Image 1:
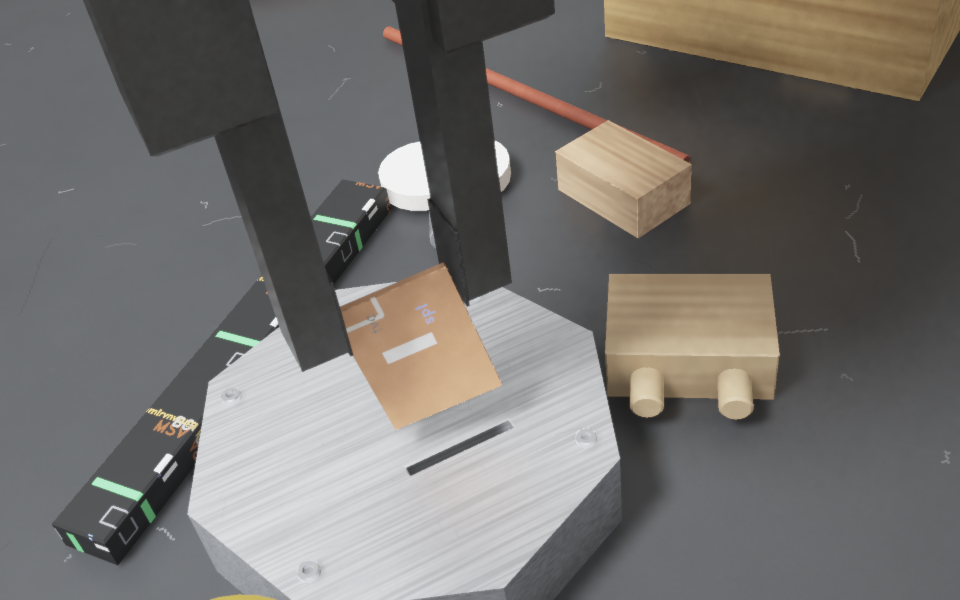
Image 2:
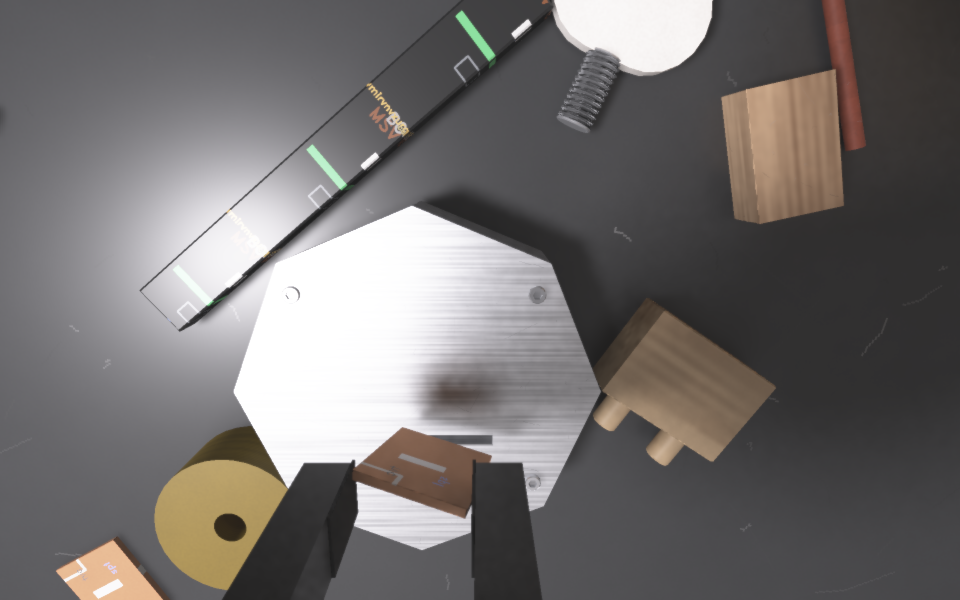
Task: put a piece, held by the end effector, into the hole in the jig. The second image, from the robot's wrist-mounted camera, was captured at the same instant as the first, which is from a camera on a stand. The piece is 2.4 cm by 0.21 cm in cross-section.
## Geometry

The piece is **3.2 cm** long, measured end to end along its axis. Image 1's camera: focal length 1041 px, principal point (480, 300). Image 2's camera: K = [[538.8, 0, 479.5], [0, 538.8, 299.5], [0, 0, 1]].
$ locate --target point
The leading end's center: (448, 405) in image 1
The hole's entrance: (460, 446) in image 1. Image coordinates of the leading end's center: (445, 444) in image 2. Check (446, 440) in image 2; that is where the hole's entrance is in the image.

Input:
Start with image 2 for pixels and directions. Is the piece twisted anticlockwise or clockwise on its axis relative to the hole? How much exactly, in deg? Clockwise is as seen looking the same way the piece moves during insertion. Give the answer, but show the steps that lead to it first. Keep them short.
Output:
Across its leading end, its midline runs from (401, 430) to (491, 459)
Matched to the hole, that would run from (400, 441) to (492, 448)
So it's rolled about 14° clockwise
Answer: Clockwise, 14°
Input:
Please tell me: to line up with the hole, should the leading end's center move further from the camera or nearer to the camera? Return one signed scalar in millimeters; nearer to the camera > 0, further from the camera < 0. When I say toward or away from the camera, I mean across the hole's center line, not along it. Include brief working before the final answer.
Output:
Image 2: leading end at (445, 444), hole at (446, 440)
Image 1: leading end at (448, 405), hole at (460, 446)
Let g be the gap along the axis, d the offset away from image 2's camera, and s the offset to the right in image 2
s ≈ -0.2 mm
In image 2 it looks 1.1 mm out along the axis: 0.48 g + 0.88 d = 1.1
In image 1 it looks 8.8 mm out along the axis: 0.64 g - 0.76 d + 0.13 s = 8.8
Solving: g = 9.3 mm, d = -3.8 mm
Answer: -3.8
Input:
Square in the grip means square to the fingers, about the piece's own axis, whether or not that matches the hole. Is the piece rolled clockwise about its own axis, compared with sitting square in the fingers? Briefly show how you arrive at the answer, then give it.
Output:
Across its leading end, its midline runs from (401, 430) to (491, 459)
Square in the fingers, that would run from (400, 442) to (492, 447)
So it's rolled about 15° clockwise
Answer: Yes
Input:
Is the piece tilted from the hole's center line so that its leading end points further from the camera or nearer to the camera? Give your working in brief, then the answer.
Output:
Leading end at (445, 444)
30 mm back along its center line: (410, 490)
If it were straight, that would be at (436, 519)
The difference has a component of 23.4 px nearer to the camera
At about 4.45 px/mm, that's 23.4 / 4.45 = 5.3 mm
Its back end leans asin(5.3 / 30) = 10° that way, so its leading end points further from the camera
Answer: Further
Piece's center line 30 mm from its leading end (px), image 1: (391, 296)
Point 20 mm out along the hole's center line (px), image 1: (447, 383)
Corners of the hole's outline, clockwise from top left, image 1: (405, 466), (508, 419), (513, 426), (410, 475)
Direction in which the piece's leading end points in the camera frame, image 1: [0.35, 0.75, 0.56]
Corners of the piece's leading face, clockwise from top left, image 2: (402, 426), (492, 455), (490, 463), (400, 434)
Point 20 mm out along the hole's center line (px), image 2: (441, 481)
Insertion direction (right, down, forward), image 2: [0.00, -0.24, 0.97]
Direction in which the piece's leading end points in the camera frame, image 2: [0.17, -0.04, 0.99]
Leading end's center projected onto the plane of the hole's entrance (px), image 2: (447, 427)
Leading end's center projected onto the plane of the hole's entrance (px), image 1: (453, 434)
